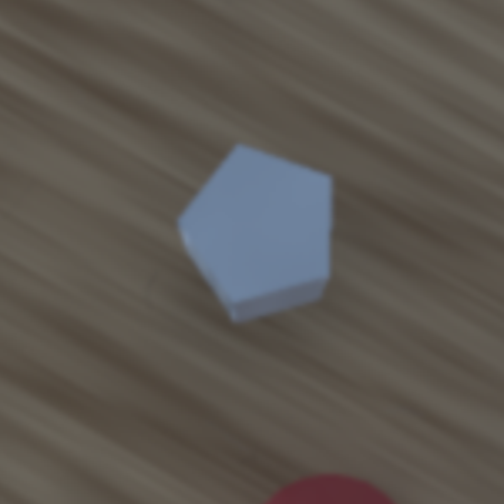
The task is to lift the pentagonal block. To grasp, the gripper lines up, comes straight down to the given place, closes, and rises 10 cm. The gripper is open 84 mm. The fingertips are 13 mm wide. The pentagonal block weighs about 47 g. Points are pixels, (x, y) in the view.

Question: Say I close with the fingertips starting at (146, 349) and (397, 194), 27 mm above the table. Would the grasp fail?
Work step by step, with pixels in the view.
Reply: Way in: clear.
The fingers overlap it by 14 mm from their tips.
Width at the pads: 37 mm
Once gripped, the pads press on it about 20° from head-on.
Weight: about 47 g
Center of mass: (261, 240), 11 mm horizontally from the middle of where it's gripped
The pads can hold that.
Answer: No
